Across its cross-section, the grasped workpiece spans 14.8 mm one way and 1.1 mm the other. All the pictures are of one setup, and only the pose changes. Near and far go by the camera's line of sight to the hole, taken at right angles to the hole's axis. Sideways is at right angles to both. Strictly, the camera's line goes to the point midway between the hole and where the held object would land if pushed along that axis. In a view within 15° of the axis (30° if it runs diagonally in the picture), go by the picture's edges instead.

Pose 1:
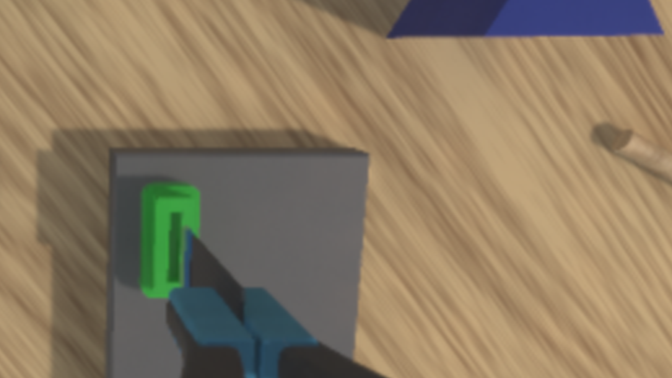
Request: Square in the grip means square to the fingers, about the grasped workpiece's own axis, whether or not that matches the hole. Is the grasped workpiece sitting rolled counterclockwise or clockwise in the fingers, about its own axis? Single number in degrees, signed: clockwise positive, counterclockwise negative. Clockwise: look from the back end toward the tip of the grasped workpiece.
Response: 0.0

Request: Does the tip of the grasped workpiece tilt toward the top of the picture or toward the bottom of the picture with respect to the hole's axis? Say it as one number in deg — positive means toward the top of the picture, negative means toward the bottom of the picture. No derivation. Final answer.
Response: 0.0

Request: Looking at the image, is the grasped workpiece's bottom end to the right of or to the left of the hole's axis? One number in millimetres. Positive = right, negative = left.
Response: 0.0

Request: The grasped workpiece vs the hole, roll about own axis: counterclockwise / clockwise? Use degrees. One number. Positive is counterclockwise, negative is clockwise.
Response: 0.0
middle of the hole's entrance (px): [174, 247]

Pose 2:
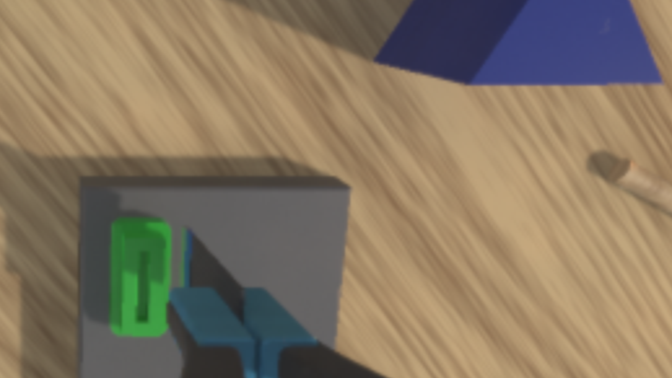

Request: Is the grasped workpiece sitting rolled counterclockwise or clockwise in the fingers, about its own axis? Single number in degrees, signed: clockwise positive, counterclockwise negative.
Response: 0.0

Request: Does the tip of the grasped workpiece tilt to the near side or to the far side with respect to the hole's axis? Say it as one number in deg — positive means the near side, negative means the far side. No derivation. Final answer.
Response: -3.2

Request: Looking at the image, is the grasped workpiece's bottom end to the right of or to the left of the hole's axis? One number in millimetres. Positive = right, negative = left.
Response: +10.3

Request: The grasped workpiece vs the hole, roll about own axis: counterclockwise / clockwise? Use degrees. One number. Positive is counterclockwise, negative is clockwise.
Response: 0.0
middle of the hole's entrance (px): [143, 287]

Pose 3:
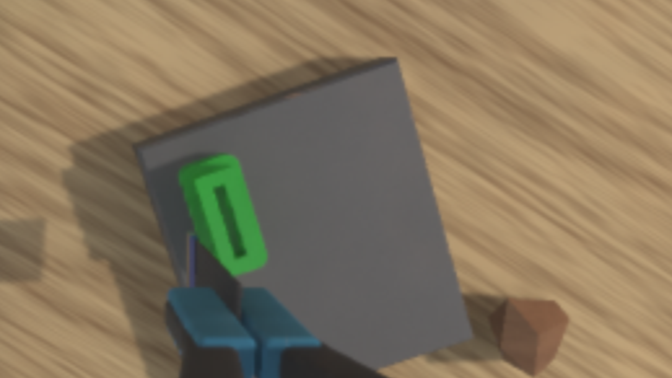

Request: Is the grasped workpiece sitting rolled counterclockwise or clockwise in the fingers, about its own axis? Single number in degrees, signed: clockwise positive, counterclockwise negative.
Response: -1.0

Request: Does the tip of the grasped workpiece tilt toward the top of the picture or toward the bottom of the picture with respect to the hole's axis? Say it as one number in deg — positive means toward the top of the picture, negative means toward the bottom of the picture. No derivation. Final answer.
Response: -1.7

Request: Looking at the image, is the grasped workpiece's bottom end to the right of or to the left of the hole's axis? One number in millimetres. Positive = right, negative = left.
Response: -8.7

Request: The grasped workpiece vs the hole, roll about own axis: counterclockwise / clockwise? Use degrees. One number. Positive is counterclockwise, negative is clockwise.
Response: -18.5
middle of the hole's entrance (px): [229, 222]

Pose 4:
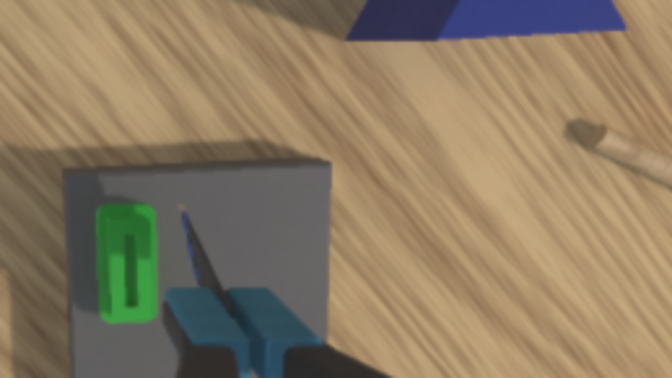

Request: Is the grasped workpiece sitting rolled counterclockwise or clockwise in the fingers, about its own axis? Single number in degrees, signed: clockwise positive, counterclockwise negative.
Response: -14.8

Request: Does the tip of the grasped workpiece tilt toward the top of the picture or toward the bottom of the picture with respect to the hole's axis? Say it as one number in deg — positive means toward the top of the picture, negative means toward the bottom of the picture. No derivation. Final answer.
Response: +8.6

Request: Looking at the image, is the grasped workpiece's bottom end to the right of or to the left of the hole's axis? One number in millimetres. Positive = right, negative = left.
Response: +11.3

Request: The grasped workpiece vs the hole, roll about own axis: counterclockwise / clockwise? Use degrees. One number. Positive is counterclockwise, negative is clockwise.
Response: +12.2
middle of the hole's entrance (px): [130, 270]

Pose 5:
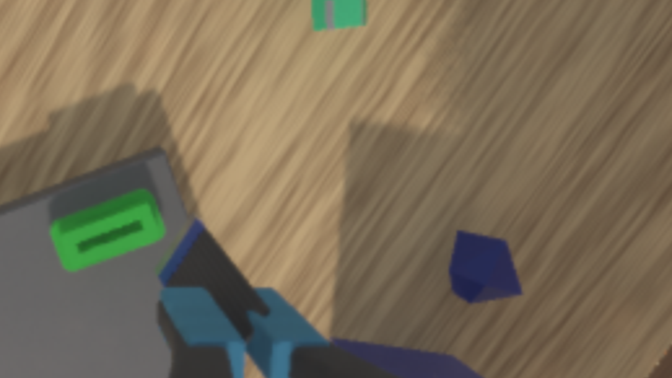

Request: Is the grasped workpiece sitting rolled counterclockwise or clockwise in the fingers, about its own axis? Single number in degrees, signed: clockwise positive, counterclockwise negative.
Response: +30.3

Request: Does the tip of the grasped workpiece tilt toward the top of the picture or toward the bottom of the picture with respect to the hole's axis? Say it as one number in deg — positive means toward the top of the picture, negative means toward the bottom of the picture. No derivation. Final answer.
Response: +6.5

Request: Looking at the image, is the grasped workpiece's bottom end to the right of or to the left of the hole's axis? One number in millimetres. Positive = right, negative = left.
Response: +11.4

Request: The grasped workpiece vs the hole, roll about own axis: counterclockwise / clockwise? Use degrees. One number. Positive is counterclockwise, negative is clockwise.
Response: +39.0
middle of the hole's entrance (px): [109, 236]

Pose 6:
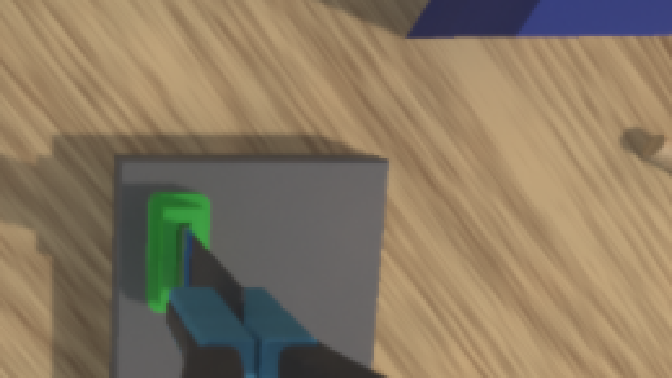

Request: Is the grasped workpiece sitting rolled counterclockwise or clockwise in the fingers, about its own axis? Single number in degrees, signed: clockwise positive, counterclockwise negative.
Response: 0.0

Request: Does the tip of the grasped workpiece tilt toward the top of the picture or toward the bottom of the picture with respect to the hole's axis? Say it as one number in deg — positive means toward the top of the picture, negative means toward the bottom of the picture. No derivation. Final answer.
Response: -0.1

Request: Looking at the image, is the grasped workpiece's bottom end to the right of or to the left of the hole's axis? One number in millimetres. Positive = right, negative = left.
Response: 0.0

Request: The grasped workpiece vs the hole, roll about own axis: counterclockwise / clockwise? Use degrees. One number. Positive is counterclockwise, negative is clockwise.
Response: 0.0
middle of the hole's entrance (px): [183, 259]

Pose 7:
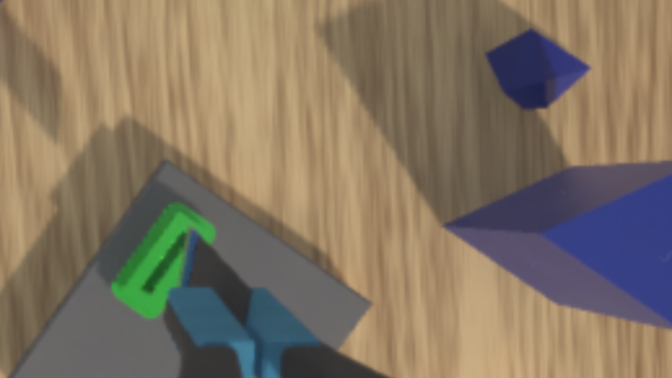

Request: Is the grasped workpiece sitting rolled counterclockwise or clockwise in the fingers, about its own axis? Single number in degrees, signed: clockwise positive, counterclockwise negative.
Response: +8.3

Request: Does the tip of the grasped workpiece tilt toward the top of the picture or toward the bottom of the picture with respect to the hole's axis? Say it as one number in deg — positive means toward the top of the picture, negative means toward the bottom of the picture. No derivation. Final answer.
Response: +9.4

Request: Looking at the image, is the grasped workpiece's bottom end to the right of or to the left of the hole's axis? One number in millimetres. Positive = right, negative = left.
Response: +2.5

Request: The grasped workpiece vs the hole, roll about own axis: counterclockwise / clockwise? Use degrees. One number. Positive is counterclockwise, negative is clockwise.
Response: +26.5
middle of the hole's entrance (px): [166, 262]

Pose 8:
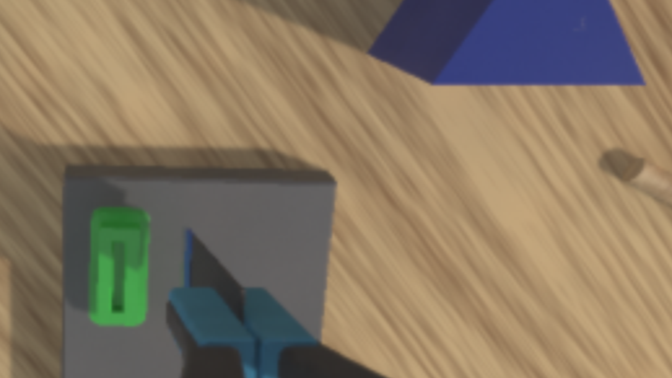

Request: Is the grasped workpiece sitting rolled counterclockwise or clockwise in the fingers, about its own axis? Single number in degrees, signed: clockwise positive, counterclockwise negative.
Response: 0.0

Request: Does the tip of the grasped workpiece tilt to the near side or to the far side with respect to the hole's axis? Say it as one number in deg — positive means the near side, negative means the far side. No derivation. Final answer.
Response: -5.3

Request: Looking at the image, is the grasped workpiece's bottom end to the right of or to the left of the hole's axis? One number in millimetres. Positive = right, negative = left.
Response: +14.1

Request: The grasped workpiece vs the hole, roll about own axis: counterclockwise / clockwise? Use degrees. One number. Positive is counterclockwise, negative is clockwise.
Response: 0.0
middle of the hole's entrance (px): [118, 277]
